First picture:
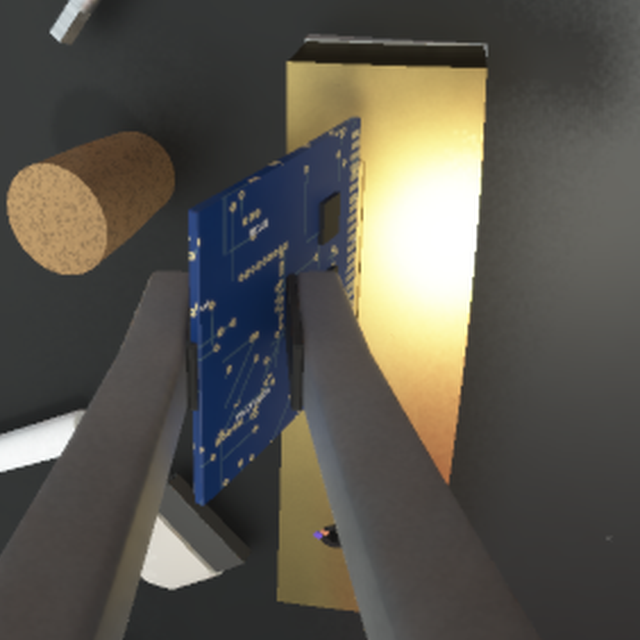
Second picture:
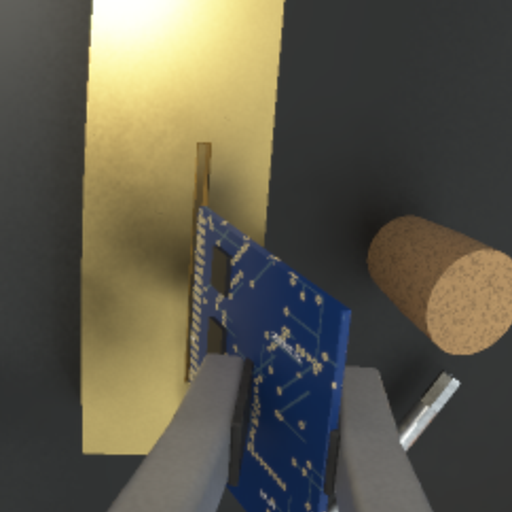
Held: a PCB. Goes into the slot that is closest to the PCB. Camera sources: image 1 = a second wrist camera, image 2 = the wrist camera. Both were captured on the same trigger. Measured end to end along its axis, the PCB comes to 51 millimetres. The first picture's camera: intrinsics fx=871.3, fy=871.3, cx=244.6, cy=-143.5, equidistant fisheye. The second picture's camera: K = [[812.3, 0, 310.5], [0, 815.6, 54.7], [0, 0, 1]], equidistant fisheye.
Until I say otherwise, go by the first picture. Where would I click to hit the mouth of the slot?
x=352, y=283

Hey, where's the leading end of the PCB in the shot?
x=352, y=245

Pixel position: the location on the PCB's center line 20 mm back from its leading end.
x=301, y=288

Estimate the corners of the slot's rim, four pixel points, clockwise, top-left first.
x=351, y=161, x=362, y=162, x=352, y=389, x=341, y=388

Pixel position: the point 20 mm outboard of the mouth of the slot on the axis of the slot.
x=336, y=333

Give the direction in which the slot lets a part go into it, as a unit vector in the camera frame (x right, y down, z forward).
[0.25, 0.01, 0.97]

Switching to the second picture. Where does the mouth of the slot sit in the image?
x=196, y=269

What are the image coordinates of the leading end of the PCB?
x=195, y=327

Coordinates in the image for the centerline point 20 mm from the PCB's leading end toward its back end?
x=238, y=373

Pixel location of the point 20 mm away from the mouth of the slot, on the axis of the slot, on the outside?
x=208, y=309

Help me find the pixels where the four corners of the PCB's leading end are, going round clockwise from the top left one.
x=198, y=209, x=205, y=208, x=193, y=431, x=186, y=432

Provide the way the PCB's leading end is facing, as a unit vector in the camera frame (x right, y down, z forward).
[-0.50, -0.12, 0.86]

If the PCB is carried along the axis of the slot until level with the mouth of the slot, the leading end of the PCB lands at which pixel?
x=192, y=317

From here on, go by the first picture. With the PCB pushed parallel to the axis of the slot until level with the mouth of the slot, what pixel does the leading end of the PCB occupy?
x=356, y=234

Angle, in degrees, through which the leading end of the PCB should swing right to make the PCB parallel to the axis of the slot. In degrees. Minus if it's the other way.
-16

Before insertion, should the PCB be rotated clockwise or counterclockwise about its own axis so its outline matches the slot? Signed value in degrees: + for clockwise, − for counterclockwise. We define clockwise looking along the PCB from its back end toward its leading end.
0

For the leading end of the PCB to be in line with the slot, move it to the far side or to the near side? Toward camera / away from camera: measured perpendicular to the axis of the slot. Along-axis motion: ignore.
far side

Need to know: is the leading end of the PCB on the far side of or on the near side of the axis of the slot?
near side

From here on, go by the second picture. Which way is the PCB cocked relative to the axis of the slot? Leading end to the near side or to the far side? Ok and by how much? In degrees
5° to the near side

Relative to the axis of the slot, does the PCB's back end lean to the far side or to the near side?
far side
